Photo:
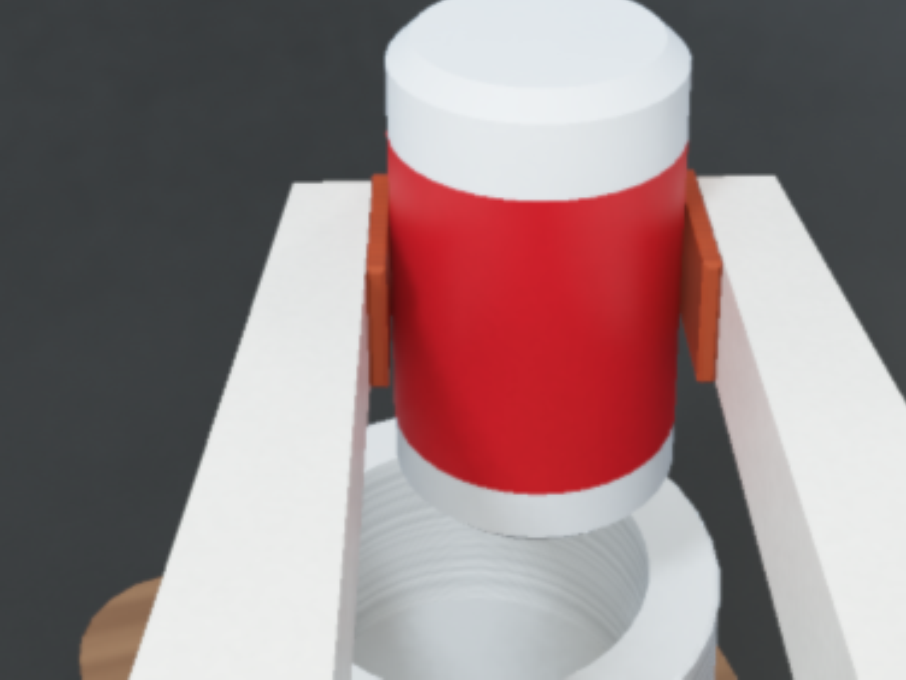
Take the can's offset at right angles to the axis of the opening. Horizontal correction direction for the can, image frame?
left
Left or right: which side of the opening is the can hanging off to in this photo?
right
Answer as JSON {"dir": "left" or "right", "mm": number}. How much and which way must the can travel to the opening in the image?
{"dir": "left", "mm": 6}
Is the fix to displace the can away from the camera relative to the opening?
Yes
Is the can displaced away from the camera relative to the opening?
No
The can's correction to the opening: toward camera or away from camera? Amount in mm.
Away from camera, 1 mm.
